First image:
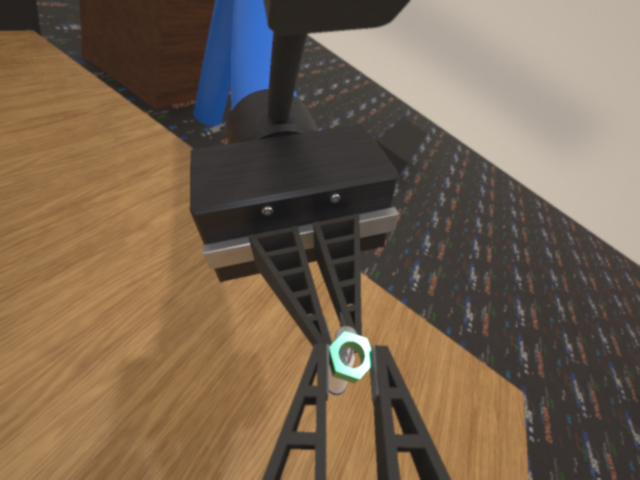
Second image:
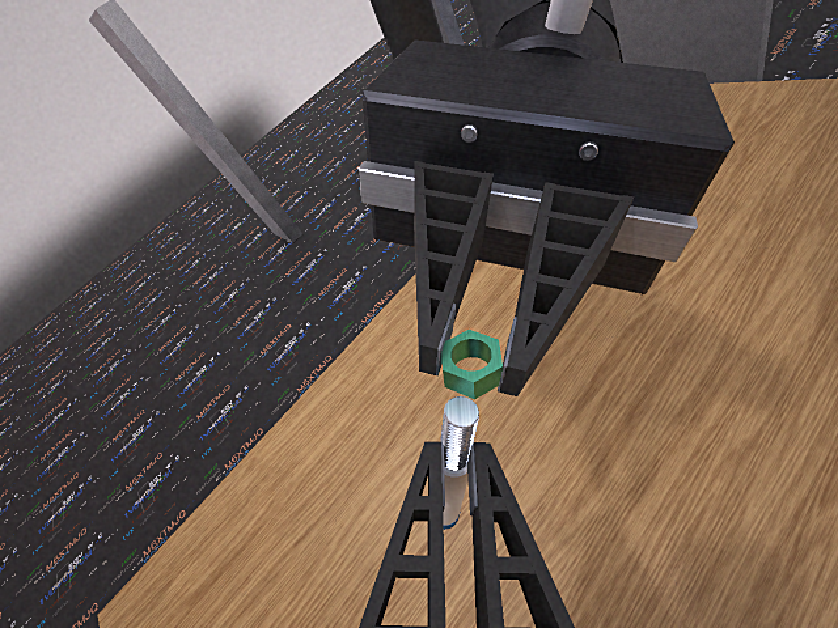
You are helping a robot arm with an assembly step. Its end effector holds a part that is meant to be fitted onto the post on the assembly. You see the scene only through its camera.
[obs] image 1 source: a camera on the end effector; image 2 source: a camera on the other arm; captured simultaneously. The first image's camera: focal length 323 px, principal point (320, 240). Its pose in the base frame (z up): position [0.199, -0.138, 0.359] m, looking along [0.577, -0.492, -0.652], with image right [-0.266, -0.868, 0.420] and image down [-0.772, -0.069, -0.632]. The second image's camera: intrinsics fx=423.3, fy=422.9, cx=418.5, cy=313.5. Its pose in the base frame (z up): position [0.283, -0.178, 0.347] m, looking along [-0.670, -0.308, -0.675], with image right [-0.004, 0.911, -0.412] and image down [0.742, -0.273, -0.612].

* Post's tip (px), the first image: (346, 336)
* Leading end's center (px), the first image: (347, 360)
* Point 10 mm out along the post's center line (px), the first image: (348, 325)
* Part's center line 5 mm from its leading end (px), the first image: (350, 356)
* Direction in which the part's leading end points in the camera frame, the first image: [-0.15, 0.60, 0.79]
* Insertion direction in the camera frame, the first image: [-0.01, 0.60, 0.80]
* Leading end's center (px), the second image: (472, 372)
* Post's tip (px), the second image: (461, 411)
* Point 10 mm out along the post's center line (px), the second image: (466, 386)
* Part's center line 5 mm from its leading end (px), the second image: (471, 359)
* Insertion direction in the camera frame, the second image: [-0.01, 0.67, 0.74]
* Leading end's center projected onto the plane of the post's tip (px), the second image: (471, 377)
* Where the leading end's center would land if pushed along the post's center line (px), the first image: (346, 362)

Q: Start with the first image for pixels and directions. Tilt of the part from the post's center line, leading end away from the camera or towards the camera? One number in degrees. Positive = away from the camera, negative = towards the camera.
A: -2

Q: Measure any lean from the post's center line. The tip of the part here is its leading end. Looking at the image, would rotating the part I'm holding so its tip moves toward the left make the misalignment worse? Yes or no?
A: Yes

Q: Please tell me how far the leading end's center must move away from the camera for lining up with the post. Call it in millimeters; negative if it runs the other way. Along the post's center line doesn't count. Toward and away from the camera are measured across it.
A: +8.8

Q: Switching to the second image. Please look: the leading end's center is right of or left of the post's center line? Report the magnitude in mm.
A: Right, 0.7 mm

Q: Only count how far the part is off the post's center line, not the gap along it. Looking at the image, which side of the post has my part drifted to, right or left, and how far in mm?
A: Right, 0.7 mm
